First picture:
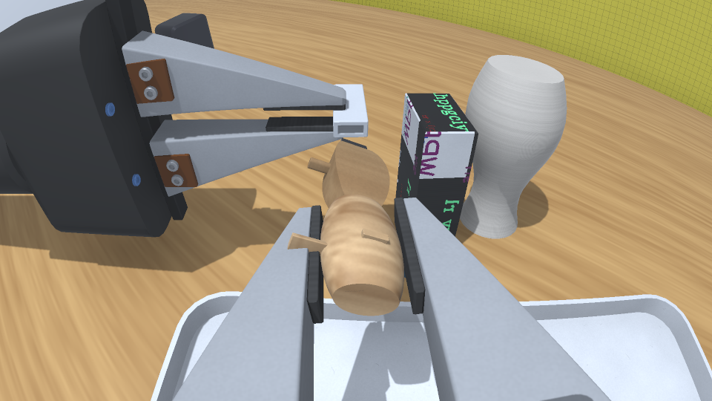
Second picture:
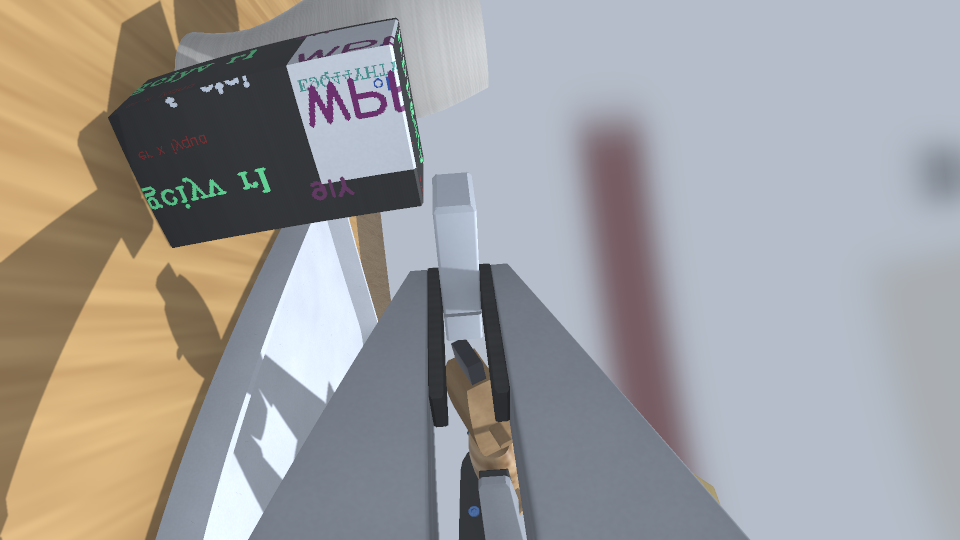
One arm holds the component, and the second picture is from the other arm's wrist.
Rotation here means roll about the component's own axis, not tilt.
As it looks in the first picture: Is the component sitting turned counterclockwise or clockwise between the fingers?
clockwise
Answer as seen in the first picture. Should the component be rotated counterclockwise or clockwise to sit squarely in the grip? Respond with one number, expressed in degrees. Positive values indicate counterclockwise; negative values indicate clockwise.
27
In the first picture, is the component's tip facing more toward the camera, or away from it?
away
